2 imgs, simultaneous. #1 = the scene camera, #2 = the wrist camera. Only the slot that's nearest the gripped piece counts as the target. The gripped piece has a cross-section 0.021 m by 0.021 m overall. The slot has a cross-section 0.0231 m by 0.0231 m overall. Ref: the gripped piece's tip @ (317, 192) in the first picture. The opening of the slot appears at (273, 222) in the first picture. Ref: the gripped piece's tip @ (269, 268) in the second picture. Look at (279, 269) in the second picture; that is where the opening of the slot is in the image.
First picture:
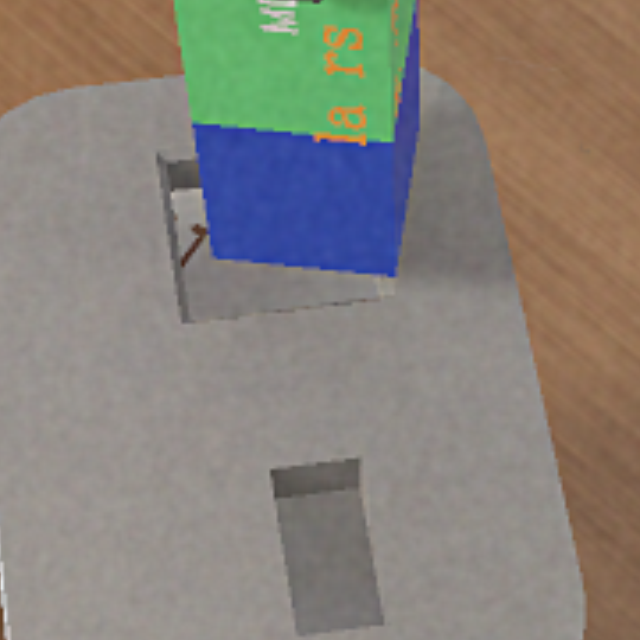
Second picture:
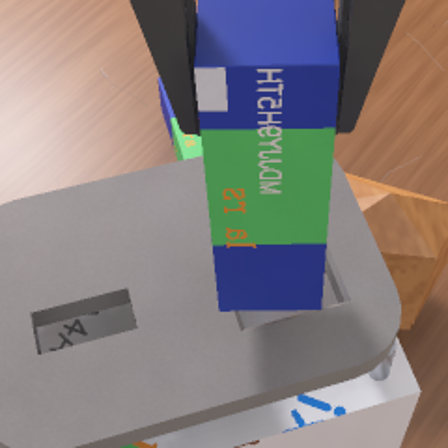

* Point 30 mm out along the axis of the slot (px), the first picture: (265, 51)
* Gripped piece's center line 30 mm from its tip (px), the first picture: (303, 13)
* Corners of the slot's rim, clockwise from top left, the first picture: (165, 156), (354, 133), (384, 291), (189, 315)
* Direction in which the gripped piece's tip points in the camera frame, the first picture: [0.01, 0.38, 0.93]
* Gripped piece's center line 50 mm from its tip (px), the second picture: (267, 105)
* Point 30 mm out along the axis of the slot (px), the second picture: (282, 190)
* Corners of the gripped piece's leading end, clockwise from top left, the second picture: (221, 228), (317, 227), (321, 310), (219, 311)
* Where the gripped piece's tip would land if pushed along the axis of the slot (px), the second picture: (269, 291)
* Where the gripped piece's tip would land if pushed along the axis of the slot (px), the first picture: (318, 244)
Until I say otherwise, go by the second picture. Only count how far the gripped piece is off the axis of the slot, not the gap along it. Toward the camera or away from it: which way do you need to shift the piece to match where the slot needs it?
Away
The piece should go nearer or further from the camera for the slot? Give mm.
Further, 5.8 mm.
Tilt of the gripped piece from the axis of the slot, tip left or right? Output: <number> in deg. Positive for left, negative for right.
-1
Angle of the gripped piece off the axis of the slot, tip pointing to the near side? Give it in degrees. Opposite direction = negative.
+2
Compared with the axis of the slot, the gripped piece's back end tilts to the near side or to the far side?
Far side
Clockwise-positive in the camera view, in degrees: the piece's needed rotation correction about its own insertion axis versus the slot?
-17°
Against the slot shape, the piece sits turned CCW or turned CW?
CW
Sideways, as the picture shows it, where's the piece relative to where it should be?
Too far left
